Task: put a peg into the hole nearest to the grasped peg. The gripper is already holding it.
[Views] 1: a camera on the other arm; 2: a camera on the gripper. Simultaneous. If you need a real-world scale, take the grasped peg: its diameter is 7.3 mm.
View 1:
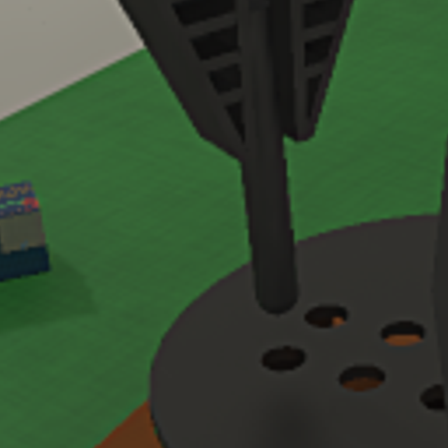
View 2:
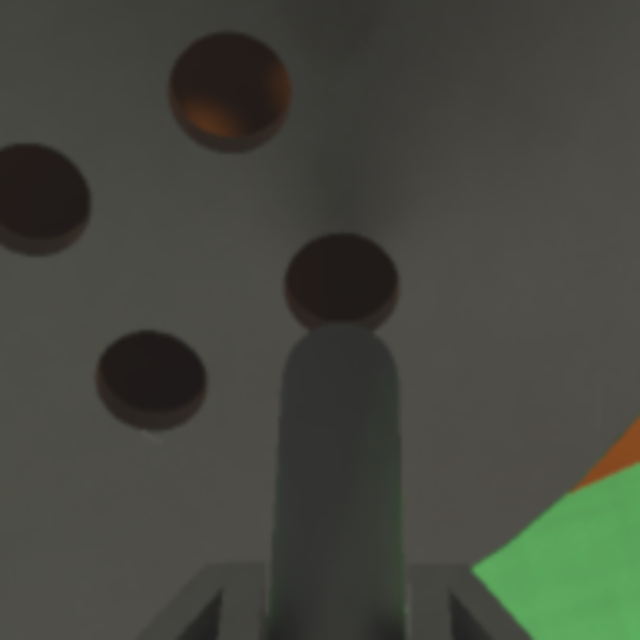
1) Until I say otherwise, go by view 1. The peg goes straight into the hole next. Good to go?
Yes. It's lined up and straight, so slide it straight in.
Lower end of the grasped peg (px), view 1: x=279, y=311
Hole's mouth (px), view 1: x=283, y=358
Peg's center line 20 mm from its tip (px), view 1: x=267, y=202
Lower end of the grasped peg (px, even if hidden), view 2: x=340, y=354
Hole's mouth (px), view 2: x=341, y=287
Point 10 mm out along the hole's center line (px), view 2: x=340, y=360
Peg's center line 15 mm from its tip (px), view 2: x=338, y=481
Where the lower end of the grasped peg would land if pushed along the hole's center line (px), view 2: x=341, y=288
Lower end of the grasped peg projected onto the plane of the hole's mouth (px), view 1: x=283, y=358
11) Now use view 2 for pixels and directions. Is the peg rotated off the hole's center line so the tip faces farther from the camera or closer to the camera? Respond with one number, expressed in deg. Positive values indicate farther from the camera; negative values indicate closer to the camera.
0
